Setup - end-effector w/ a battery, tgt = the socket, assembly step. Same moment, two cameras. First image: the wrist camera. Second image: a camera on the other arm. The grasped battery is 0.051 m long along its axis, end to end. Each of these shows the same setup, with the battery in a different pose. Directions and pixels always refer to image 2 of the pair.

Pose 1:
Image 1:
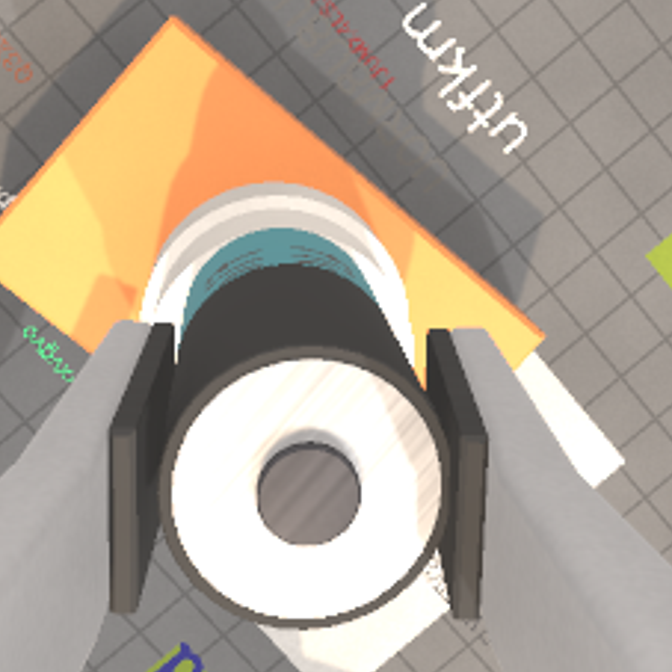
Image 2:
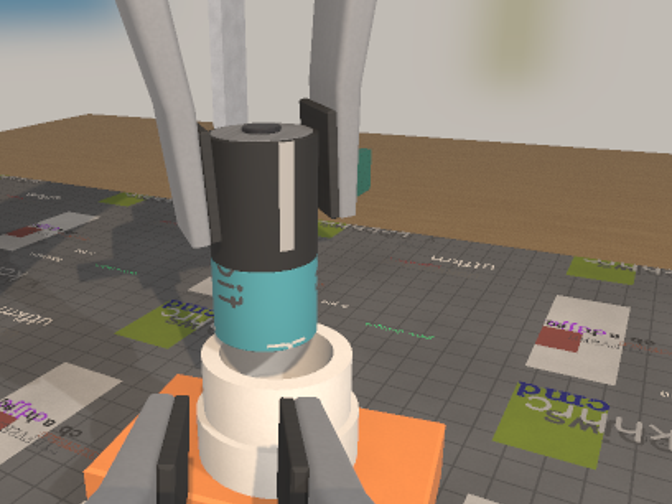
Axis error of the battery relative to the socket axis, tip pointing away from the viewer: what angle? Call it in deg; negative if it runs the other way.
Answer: 0.0
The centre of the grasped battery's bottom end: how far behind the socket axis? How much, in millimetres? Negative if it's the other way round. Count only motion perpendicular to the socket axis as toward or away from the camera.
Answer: 6.0

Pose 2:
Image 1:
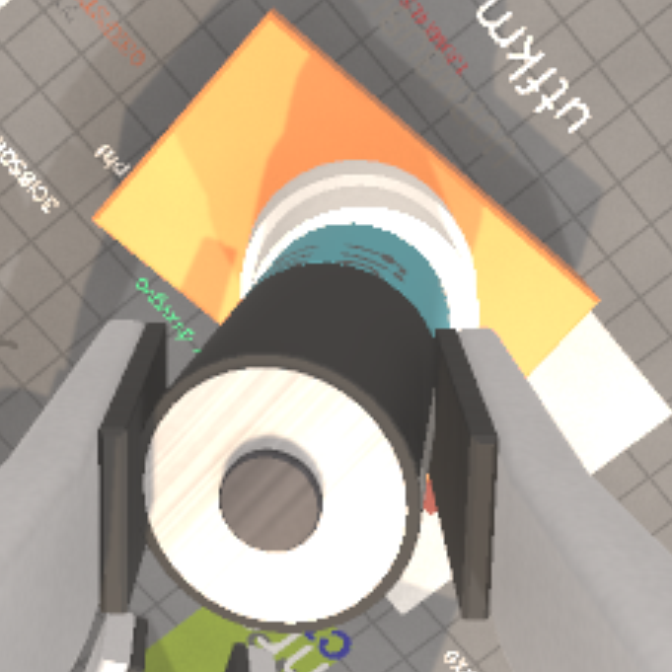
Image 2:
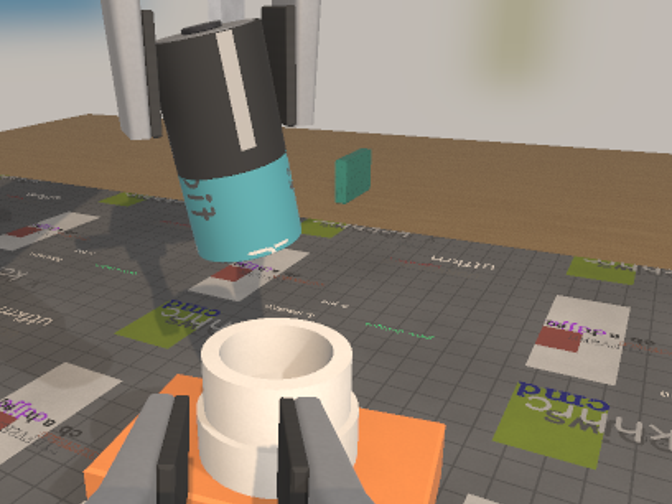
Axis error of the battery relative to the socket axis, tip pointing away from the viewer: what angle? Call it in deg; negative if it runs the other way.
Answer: 2.2
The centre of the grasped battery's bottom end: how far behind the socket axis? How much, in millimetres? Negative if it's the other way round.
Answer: 8.3

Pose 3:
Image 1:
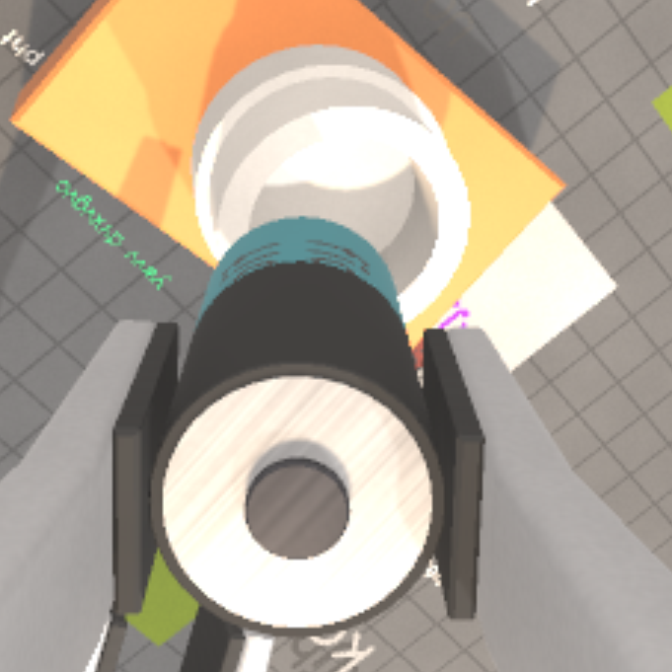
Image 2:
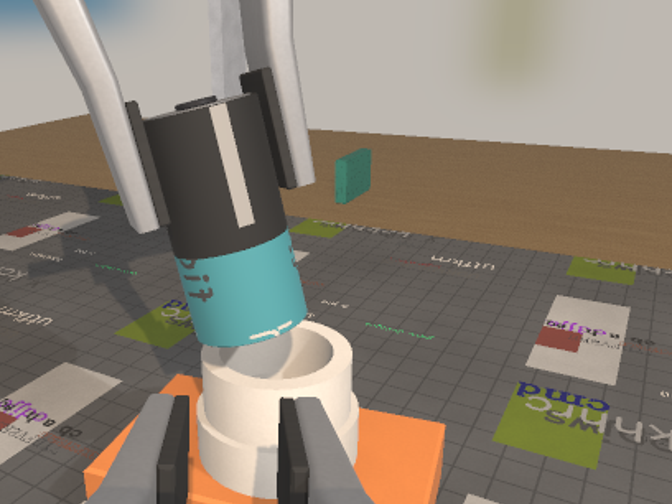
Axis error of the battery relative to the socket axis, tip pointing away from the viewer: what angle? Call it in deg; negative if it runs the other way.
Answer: -5.1
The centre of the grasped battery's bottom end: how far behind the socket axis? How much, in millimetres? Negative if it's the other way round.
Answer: -8.6

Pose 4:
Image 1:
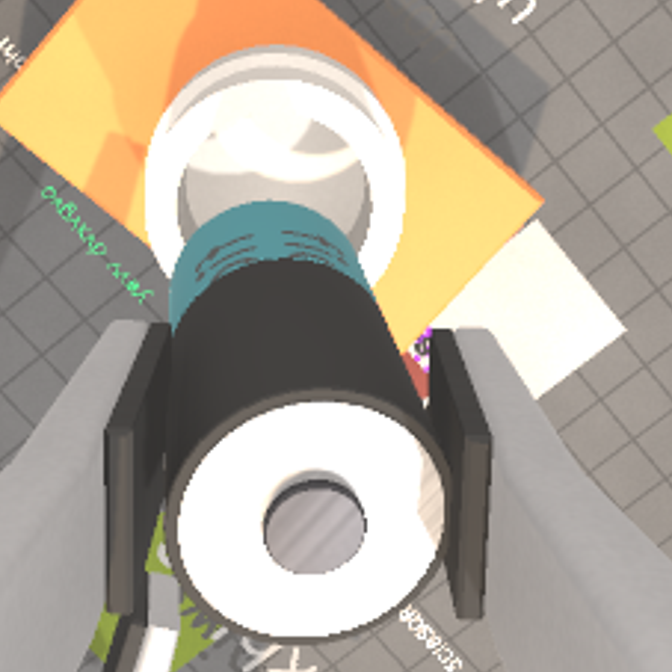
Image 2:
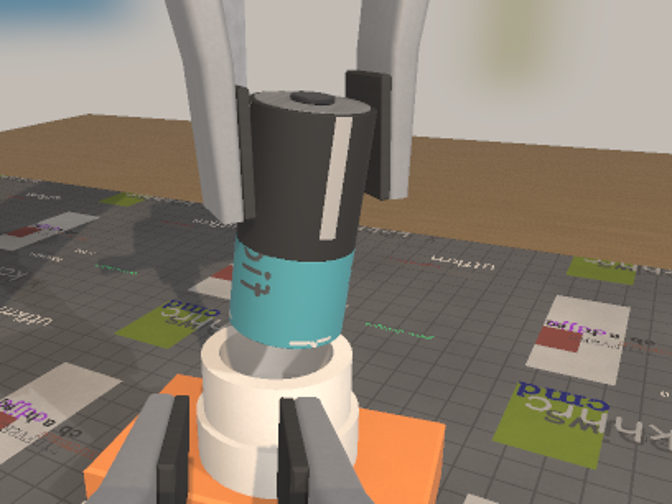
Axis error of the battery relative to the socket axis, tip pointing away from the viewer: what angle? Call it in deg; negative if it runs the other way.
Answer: 1.9
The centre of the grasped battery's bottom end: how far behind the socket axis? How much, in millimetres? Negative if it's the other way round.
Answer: -8.2

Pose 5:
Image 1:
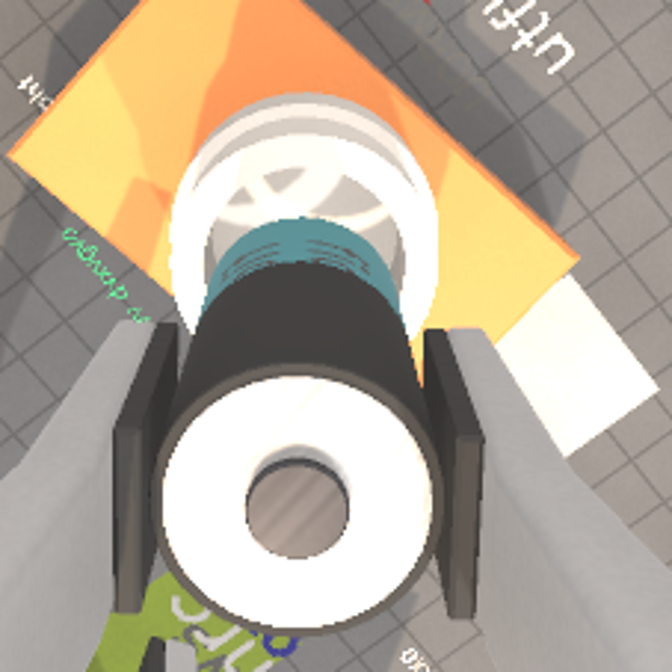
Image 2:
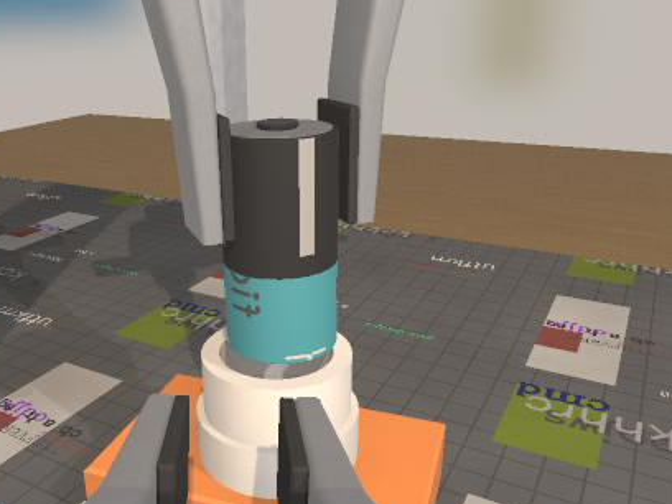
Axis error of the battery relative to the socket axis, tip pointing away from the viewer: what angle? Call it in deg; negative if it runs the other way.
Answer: 0.0
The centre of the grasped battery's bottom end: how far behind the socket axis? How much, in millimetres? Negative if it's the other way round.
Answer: -4.2
